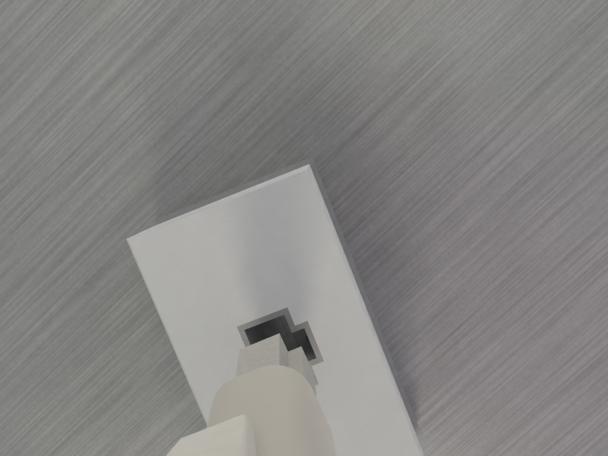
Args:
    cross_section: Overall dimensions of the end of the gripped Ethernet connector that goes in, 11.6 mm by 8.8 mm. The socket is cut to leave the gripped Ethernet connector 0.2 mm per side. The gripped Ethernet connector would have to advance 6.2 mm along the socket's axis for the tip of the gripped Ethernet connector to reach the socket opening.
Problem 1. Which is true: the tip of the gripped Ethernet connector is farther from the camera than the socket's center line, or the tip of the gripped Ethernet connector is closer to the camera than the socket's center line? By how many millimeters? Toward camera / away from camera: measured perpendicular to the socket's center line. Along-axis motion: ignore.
farther, 0.7 mm
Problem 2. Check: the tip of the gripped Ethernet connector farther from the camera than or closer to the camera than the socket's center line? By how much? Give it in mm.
farther, 0.7 mm
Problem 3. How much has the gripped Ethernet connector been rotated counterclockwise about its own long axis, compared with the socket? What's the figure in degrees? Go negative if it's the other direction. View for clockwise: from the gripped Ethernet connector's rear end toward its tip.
1.3
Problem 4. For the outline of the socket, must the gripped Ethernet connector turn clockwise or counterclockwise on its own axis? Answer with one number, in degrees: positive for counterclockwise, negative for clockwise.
-1.3
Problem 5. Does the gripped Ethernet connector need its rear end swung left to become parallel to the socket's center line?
yes
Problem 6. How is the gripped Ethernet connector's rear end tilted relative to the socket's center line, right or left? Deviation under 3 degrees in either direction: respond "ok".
right
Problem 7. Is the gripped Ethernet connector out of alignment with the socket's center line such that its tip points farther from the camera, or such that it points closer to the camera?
closer
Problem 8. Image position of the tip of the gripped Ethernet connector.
(274, 372)
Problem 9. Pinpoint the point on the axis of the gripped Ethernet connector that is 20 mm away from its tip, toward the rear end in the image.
(273, 447)
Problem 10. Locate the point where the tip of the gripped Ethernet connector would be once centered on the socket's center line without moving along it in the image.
(275, 368)
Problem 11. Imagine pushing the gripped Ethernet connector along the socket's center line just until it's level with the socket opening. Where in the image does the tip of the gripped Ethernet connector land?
(277, 359)
